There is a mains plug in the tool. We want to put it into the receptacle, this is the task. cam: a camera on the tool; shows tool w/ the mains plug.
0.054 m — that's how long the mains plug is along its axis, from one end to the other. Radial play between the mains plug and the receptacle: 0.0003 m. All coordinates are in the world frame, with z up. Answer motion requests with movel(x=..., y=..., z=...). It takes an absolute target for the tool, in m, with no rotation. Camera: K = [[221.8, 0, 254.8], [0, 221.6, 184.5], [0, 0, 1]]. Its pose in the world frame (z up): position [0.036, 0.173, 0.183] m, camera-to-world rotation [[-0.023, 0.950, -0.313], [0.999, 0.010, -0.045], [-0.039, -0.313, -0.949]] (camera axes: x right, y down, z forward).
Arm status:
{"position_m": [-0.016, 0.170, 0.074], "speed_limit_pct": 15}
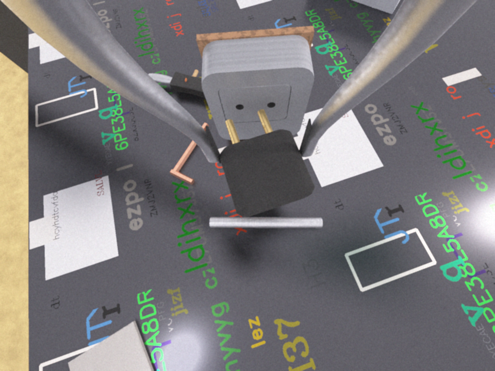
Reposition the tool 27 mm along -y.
movel(x=-0.016, y=0.143, z=0.074)
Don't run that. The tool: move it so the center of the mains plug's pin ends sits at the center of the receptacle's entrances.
movel(x=-0.027, y=0.176, z=0.069)
